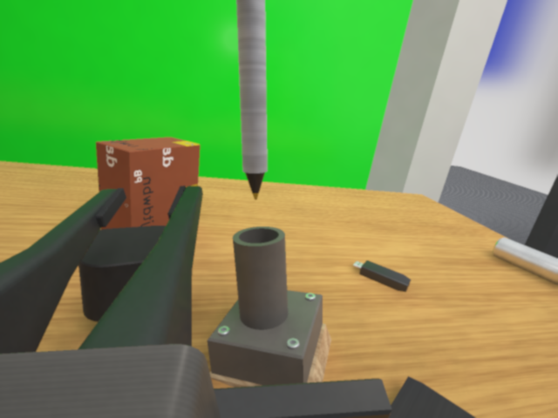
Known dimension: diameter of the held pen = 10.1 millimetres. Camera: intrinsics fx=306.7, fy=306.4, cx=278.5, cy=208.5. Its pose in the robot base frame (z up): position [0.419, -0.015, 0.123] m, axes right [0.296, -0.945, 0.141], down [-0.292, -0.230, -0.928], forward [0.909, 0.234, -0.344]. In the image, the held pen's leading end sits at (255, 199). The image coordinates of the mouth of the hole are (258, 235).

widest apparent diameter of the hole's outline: 40 px
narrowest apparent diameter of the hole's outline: 15 px
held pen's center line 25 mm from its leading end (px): (254, 139)
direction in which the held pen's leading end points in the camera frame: [0.00, 0.95, 0.31]
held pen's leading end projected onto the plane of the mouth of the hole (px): (258, 236)
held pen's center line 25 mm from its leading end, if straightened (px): (251, 139)
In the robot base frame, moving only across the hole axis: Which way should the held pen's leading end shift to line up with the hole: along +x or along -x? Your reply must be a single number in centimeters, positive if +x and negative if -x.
+0.15
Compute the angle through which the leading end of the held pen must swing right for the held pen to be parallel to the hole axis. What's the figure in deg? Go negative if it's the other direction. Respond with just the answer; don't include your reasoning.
+2
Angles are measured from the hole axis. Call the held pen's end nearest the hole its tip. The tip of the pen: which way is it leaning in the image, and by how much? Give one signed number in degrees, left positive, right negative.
2°
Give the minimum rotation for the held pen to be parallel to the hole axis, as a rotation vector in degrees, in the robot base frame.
[-2, 0, 0]
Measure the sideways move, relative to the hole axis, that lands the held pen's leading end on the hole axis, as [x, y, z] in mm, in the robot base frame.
[1.5, 0.2, 0.0]
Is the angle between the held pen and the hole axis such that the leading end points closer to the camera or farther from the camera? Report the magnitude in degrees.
1° farther
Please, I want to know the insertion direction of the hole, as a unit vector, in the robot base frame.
[0.00, -0.19, -0.98]
